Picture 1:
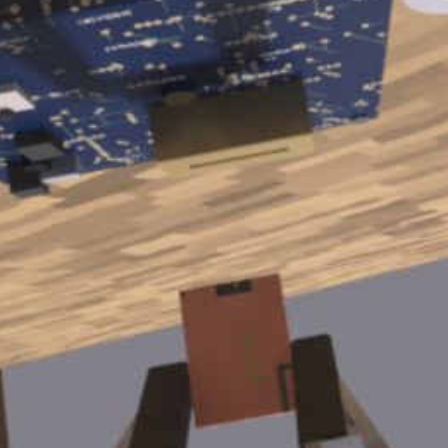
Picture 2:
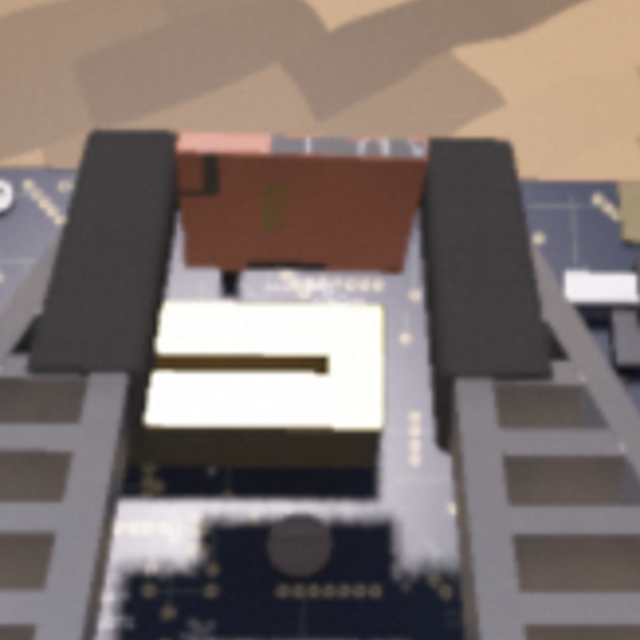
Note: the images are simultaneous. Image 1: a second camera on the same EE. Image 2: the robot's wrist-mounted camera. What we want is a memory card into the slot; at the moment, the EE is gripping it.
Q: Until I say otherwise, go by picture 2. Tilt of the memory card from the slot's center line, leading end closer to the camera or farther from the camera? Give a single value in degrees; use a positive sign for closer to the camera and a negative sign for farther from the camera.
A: -4.7
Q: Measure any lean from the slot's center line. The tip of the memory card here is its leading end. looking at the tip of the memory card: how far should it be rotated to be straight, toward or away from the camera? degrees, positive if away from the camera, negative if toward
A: -4.7°
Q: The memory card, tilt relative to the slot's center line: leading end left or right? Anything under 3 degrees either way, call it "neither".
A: neither
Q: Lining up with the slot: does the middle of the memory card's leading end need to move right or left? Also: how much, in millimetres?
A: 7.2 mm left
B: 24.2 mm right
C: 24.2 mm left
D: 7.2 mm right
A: A
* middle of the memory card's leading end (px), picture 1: (229, 282)
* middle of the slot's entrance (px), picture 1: (239, 158)
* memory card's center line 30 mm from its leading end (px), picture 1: (247, 410)
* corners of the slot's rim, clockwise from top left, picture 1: (188, 166), (288, 147), (289, 150), (190, 169)
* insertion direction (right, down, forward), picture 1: [-0.18, -0.96, 0.20]
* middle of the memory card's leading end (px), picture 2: (294, 263)
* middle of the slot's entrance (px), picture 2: (230, 363)
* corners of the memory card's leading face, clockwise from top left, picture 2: (185, 251), (402, 256), (402, 274), (183, 269)
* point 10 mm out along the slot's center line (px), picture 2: (229, 330)
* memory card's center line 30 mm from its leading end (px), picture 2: (303, 153)
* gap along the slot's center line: 29.8 mm
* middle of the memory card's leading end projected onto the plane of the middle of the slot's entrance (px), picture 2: (289, 367)
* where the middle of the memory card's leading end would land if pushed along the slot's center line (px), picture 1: (209, 163)
